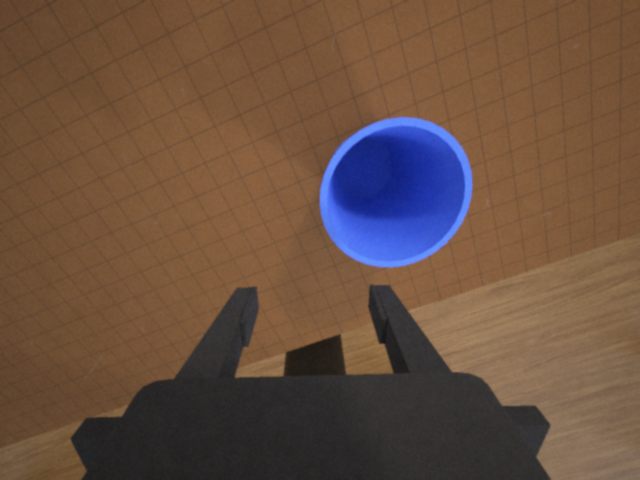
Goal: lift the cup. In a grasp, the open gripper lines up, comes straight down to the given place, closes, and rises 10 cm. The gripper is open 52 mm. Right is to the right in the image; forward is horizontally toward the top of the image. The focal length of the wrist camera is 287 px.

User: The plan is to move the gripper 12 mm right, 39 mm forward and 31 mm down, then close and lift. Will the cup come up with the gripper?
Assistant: Yes.

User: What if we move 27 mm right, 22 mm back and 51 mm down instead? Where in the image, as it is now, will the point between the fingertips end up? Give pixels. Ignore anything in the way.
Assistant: [353, 280]

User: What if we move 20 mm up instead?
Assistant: [314, 324]

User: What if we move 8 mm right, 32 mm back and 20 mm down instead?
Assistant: [327, 322]

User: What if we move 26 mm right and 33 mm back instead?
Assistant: [365, 350]
